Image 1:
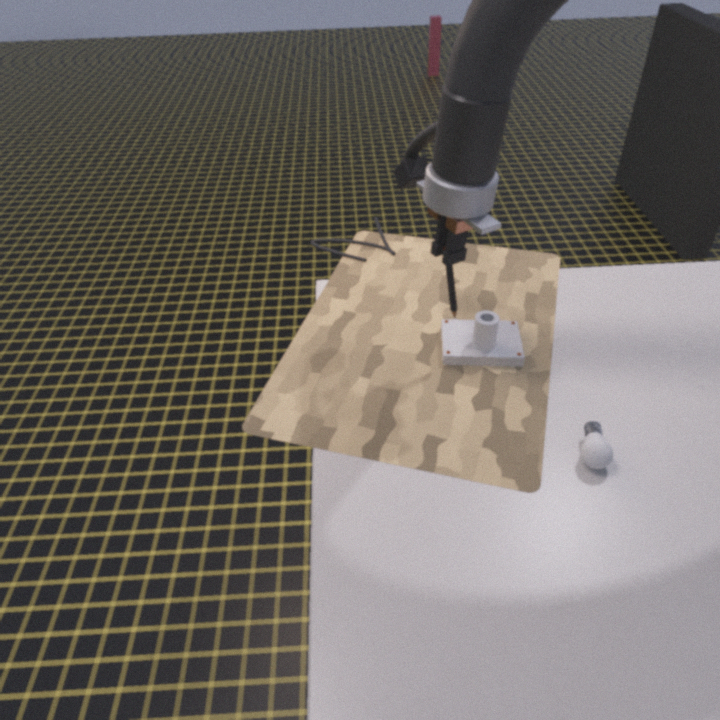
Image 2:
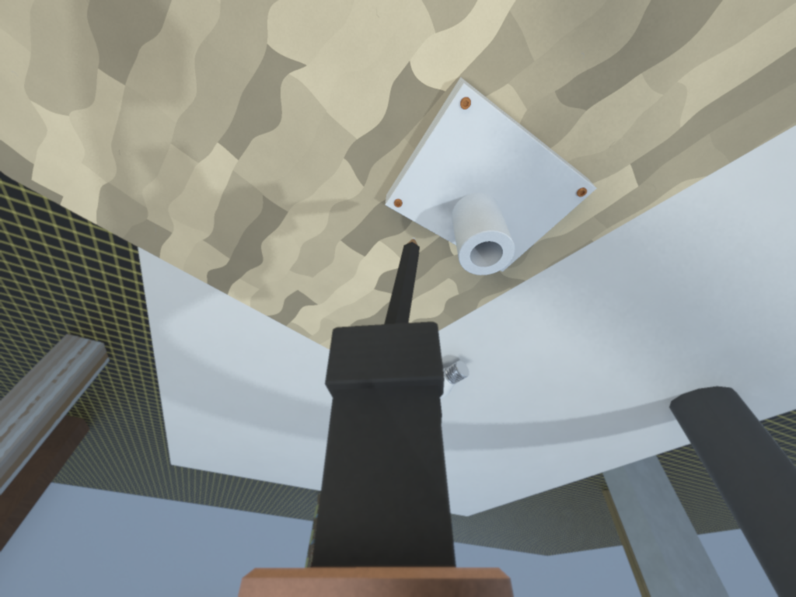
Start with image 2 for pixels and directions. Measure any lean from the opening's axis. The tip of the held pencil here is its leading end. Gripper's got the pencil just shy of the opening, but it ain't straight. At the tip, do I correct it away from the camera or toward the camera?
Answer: Toward

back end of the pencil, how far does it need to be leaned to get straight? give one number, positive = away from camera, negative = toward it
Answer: +10°

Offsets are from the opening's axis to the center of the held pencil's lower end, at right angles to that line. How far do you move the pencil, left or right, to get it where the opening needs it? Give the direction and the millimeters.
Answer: 32.7 mm right

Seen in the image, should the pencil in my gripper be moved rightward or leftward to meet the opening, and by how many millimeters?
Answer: Rightward, 32.7 mm

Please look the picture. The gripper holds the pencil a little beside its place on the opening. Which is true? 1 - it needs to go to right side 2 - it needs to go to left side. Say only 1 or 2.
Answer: 1

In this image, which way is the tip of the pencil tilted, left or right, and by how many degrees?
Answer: Right, 3 degrees

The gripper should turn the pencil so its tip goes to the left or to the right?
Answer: So the tip goes to the left.

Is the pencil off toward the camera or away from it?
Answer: toward
